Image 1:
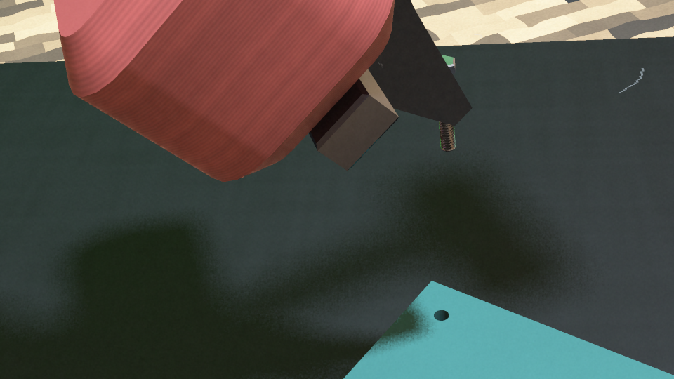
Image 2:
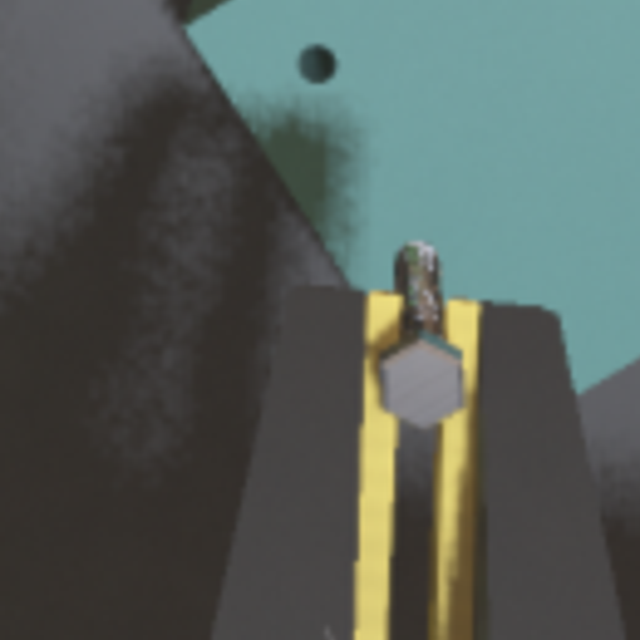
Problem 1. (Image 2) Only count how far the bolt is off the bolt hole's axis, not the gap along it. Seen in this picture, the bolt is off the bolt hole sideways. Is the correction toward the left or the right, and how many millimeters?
Toward the left, 6.8 mm

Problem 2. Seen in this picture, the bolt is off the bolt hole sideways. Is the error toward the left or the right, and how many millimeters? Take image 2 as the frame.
Toward the right, 6.8 mm
